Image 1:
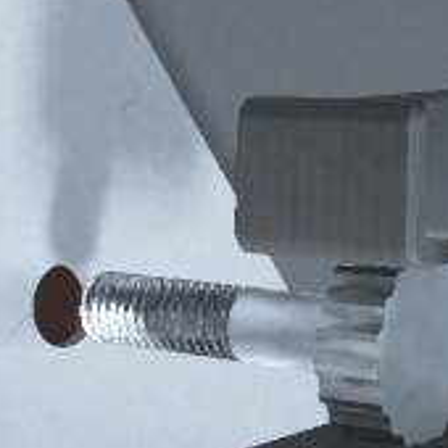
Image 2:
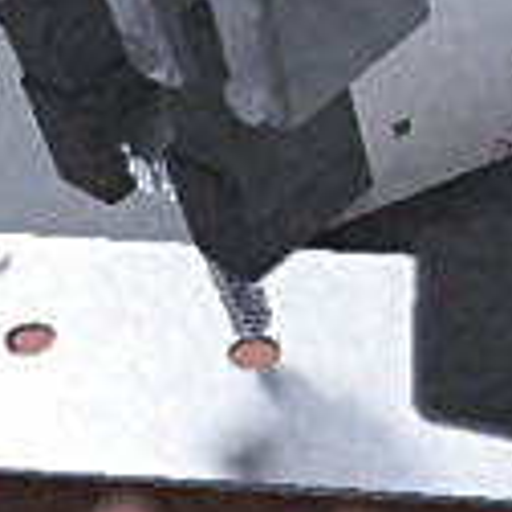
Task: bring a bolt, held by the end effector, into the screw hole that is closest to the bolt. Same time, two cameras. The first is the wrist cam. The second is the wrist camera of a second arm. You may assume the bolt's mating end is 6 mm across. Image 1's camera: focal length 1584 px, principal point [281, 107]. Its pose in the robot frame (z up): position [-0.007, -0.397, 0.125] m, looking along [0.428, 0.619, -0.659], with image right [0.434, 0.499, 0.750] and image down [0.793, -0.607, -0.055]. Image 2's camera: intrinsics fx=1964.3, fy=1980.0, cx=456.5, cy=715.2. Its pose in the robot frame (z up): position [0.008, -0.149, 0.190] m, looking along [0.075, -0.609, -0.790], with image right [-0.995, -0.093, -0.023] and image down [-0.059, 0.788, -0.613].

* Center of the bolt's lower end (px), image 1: [102, 306]
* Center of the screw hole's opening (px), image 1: [65, 305]
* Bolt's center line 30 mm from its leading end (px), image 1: [422, 346]
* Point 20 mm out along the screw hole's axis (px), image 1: [238, 312]
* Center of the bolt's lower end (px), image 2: [251, 323]
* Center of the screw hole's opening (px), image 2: [254, 352]
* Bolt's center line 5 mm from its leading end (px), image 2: [240, 292]
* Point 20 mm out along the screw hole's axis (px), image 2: [236, 223]
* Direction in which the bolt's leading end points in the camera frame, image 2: [0.17, 0.57, 0.80]
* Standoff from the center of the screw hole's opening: 4.8 mm
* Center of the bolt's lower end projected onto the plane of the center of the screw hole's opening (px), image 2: [255, 352]
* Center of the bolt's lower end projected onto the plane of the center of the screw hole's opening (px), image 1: [64, 304]
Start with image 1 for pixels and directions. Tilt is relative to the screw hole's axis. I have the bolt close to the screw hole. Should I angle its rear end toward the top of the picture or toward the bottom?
Top
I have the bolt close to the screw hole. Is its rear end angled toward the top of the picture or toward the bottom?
Bottom
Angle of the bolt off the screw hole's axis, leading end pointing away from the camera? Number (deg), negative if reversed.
-8
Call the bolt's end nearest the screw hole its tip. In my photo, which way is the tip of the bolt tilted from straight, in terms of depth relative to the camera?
Toward the camera
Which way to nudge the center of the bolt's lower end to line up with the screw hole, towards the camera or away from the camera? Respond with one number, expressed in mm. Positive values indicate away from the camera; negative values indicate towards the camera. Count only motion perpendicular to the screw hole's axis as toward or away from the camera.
0.1
